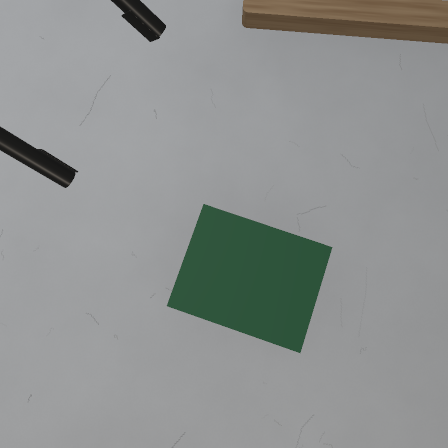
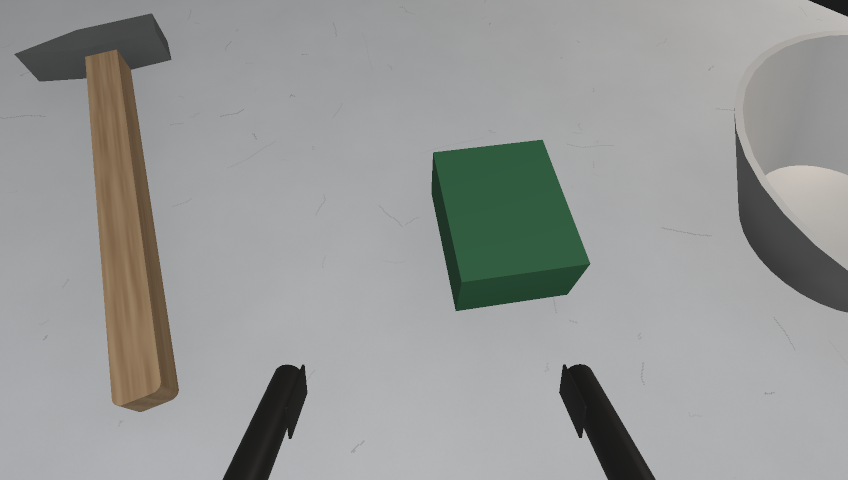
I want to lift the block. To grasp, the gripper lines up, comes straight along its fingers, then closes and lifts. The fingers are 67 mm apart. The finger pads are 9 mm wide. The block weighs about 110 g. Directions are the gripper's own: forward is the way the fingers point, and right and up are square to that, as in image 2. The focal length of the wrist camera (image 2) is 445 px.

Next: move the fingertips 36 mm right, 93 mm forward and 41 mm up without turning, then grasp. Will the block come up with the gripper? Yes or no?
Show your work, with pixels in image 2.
Open fingertips: (433, 159) and (589, 160)
Their height above the table: 47 mm
Way in: clear.
Between the pads: nothing. They close 14 mm to the side of it.
Answer: No

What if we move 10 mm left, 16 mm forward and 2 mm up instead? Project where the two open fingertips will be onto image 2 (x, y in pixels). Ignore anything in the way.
(284, 338) and (510, 338)

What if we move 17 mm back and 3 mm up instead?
(287, 415) and (584, 414)

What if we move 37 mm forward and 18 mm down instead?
(335, 354) and (523, 353)
